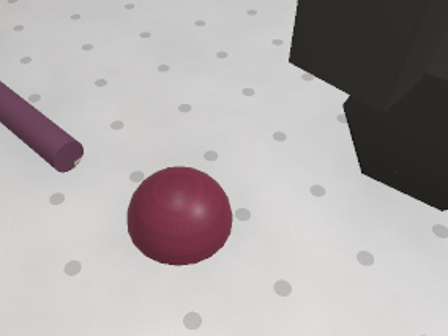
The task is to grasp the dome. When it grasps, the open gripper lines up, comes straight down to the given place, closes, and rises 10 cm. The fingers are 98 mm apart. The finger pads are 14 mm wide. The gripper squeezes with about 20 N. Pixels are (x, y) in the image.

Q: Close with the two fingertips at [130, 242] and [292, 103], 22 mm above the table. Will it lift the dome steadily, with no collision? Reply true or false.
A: false
